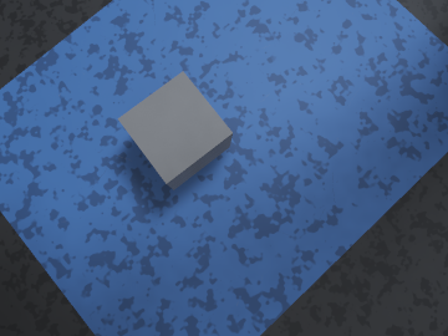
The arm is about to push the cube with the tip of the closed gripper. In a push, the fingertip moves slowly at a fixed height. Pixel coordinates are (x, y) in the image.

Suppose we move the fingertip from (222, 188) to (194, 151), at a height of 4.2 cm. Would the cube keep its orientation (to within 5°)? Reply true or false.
true
